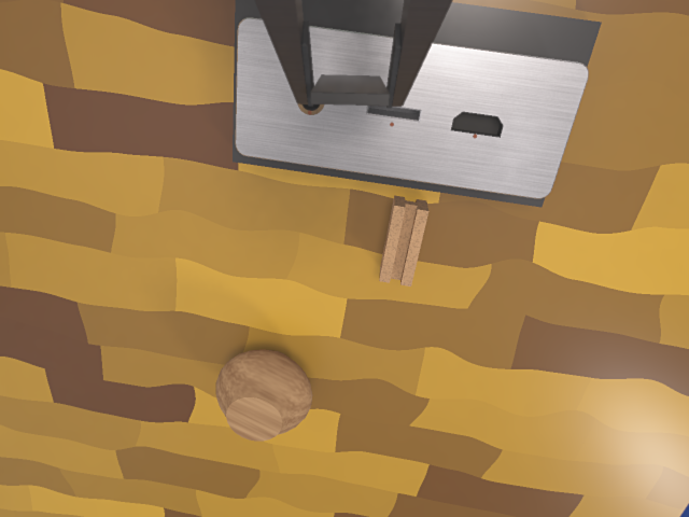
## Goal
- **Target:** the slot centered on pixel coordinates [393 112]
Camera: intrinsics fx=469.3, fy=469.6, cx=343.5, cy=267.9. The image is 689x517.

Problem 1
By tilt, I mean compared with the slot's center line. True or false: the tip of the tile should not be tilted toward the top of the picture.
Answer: True
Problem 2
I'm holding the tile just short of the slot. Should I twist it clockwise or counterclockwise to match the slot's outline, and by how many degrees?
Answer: Clockwise, 6 degrees.
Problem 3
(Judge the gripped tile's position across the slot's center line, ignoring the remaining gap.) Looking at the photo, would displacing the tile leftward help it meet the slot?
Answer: No
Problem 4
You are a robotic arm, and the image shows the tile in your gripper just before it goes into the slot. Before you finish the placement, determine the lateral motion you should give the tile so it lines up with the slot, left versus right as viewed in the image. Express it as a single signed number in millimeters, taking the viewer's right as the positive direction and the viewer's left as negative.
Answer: +19 mm
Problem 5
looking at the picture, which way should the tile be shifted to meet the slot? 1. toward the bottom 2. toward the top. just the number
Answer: 1
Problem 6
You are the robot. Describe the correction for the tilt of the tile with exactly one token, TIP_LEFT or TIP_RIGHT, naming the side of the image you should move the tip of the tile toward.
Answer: TIP_RIGHT
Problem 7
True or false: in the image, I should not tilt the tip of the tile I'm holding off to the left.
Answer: True
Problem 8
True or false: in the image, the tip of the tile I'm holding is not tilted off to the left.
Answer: False
